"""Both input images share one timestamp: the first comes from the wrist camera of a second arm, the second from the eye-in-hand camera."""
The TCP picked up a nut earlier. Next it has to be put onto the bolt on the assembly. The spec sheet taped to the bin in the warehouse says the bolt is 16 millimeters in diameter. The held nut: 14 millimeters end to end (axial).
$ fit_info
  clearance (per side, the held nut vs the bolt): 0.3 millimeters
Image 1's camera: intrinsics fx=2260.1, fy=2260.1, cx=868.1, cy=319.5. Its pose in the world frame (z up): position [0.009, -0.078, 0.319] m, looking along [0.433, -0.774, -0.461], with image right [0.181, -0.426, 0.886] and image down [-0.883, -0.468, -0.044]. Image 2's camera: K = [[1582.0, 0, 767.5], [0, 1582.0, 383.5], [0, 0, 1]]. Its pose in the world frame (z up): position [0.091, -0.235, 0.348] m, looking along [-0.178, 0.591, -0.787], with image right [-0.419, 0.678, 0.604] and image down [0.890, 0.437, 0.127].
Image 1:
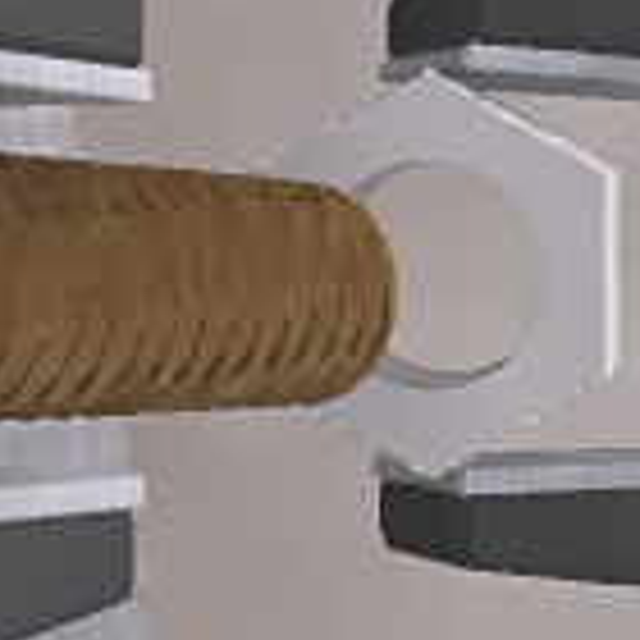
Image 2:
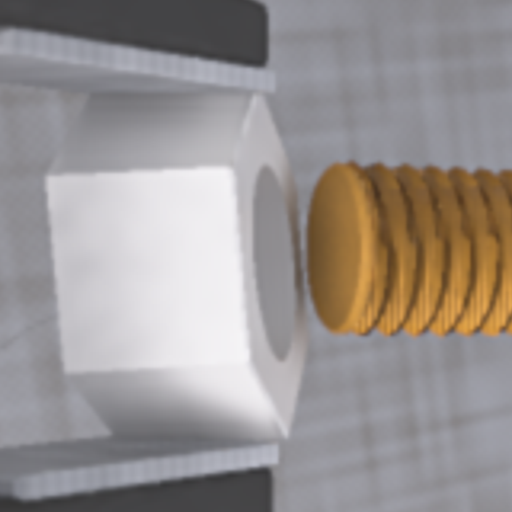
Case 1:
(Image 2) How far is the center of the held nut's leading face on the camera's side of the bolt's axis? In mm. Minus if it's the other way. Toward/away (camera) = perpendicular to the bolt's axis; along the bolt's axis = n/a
5.0

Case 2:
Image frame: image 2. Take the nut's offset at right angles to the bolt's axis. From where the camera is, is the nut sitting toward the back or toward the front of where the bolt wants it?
front

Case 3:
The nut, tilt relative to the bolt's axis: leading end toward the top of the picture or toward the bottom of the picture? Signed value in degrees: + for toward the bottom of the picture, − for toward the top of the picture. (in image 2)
-4

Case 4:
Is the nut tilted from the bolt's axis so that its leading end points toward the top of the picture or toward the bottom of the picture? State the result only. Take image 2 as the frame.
Up

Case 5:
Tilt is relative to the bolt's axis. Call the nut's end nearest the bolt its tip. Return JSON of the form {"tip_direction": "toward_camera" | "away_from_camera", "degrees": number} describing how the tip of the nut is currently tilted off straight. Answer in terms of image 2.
{"tip_direction": "toward_camera", "degrees": 29}
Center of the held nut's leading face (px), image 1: (430, 275)
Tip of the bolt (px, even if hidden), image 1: (313, 293)
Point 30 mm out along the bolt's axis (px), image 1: (549, 297)
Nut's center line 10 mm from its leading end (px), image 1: (447, 267)
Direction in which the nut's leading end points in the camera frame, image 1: [0.06, 0.08, -0.99]
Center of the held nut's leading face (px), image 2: (275, 263)
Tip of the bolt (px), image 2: (332, 248)
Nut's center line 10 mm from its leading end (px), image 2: (152, 270)
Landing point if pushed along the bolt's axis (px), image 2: (351, 264)
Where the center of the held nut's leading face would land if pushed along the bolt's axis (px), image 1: (372, 273)

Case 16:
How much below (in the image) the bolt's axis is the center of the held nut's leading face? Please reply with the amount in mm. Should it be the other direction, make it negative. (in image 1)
-1.5
